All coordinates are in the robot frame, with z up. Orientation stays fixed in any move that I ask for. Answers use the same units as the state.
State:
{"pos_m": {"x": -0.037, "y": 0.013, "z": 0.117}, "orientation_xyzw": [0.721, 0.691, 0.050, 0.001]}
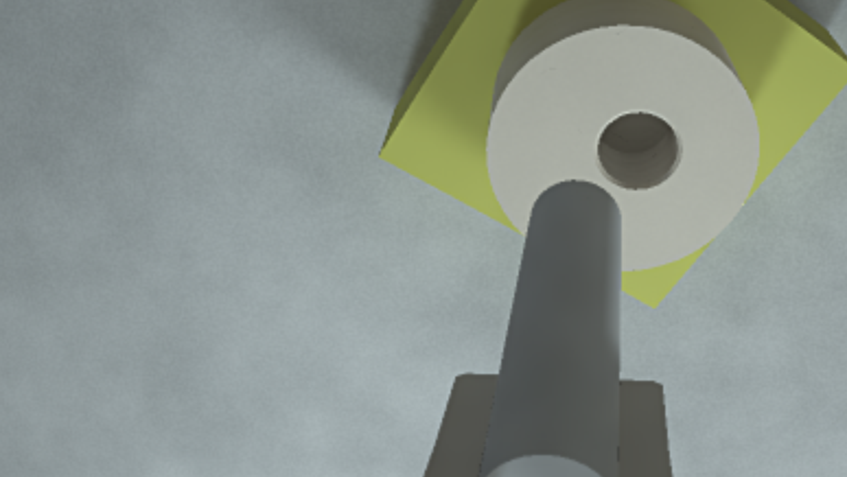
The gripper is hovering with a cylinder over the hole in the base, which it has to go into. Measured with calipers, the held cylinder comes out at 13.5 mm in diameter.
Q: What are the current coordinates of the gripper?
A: {"x": -0.037, "y": 0.013, "z": 0.117}

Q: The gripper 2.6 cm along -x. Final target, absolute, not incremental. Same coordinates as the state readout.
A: {"x": -0.063, "y": 0.013, "z": 0.117}

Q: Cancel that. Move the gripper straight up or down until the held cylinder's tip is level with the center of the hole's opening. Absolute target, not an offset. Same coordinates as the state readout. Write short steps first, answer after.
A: Now at {"x": -0.037, "y": 0.013, "z": 0.117}
Move by {"x": 0.000, "y": 0.000, "z": -0.028}
x: -0.037 + 0.000 = -0.037
y: 0.013 + 0.000 = 0.013
z: 0.117 - 0.028 = 0.089
Final answer: {"x": -0.037, "y": 0.013, "z": 0.089}
